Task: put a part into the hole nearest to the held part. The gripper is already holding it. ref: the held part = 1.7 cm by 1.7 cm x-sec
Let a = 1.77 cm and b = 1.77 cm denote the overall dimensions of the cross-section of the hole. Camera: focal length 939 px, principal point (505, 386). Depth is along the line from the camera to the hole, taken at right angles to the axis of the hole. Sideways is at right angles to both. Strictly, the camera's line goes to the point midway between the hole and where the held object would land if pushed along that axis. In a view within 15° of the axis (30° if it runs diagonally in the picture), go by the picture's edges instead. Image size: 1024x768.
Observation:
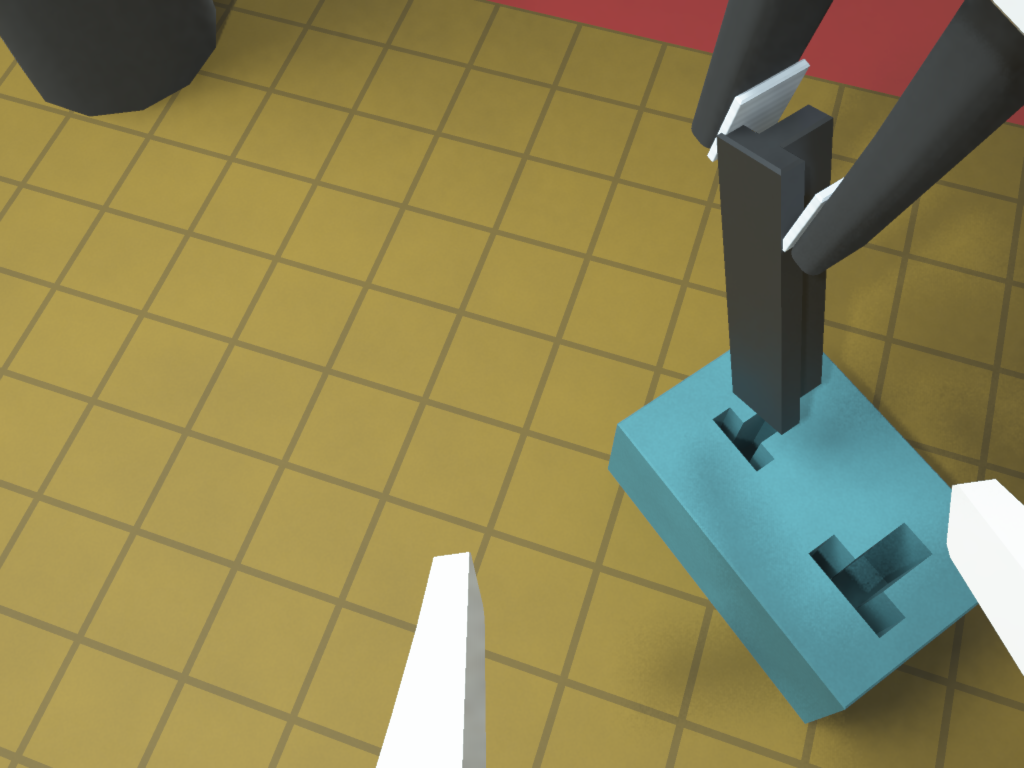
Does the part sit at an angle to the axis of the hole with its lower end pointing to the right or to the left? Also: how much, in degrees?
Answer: Right, 18 degrees
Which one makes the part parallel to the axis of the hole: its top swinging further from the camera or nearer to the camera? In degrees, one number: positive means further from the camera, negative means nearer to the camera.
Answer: -7
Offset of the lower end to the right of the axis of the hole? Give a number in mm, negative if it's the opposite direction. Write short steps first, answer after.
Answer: Lower end at (784, 396), hole at (760, 427)
Gap along the axis ≈ 22.0 mm
Pushed straight in, it lands at (763, 431)
Its miss has a component of 5.0 px to the right
Scale that way ≈ 3.97 px/mm
Offset = 5.0 / 3.97 = 1.3 mm
So: 1.3
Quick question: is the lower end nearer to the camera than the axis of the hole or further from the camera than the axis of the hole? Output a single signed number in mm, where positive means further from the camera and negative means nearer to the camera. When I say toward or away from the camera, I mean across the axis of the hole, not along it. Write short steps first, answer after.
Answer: Lower end at (784, 396), hole at (760, 427)
Gap along the axis ≈ 22.0 mm
Pushed straight in, it lands at (763, 431)
Its miss has a component of 1.8 px nearer to the camera
Scale that way ≈ 3.47 px/mm
Offset = 1.8 / 3.47 = 0.5 mm
So: -0.5
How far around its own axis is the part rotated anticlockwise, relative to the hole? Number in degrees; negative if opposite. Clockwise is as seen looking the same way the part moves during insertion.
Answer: -1
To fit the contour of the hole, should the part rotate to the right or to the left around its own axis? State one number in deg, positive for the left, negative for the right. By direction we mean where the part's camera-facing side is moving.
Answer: -1
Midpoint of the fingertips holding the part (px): (776, 184)
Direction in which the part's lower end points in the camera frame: [0.22, 0.63, 0.74]
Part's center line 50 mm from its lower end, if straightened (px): (848, 288)
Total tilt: 19 degrees
